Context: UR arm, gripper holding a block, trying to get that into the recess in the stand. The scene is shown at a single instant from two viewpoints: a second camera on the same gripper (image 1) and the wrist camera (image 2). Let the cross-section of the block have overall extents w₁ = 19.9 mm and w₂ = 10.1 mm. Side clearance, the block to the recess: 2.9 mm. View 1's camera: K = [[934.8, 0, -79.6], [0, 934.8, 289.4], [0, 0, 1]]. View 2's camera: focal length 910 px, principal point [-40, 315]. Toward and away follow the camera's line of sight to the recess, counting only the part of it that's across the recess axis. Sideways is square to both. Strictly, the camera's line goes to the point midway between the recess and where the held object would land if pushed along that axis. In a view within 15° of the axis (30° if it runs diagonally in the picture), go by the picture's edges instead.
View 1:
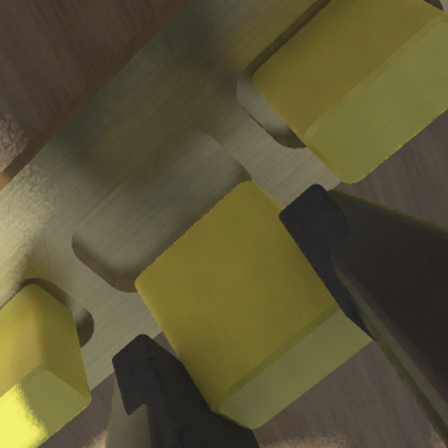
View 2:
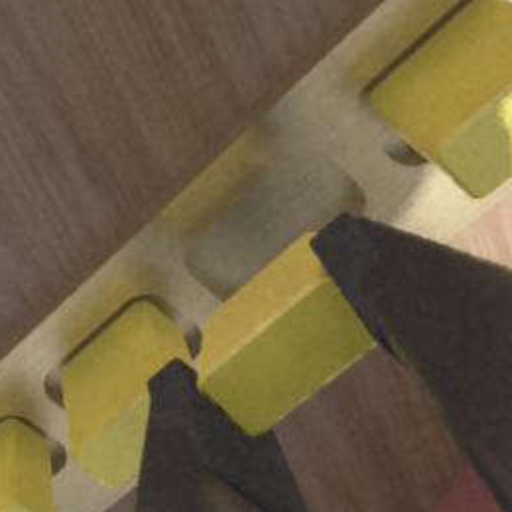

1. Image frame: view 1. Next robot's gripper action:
Swing the block's tail end 7° left and 18° closer to the camera, pivoting on its leading end. Shift the block 3.9 mm left. Then slide it straight in.
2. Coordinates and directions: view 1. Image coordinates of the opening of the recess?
[160, 216]
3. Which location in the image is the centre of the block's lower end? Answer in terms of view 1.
[206, 244]
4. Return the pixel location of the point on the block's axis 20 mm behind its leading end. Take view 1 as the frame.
[286, 353]
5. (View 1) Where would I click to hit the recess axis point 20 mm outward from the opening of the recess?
[191, 286]
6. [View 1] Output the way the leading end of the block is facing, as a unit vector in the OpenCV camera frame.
[-0.24, -0.66, 0.71]
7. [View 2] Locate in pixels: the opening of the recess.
[273, 233]
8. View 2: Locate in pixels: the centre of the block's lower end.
[280, 302]
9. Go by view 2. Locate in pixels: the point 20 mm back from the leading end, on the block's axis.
[286, 352]
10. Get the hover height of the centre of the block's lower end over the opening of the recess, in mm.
14.8 mm
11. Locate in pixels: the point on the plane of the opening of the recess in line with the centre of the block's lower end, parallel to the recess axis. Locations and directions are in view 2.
[252, 252]
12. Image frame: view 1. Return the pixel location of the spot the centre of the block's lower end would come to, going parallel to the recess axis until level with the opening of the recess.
[181, 195]
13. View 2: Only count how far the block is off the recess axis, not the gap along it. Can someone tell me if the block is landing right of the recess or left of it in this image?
It's landing left of it.
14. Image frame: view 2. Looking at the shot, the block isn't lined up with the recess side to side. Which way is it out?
Left
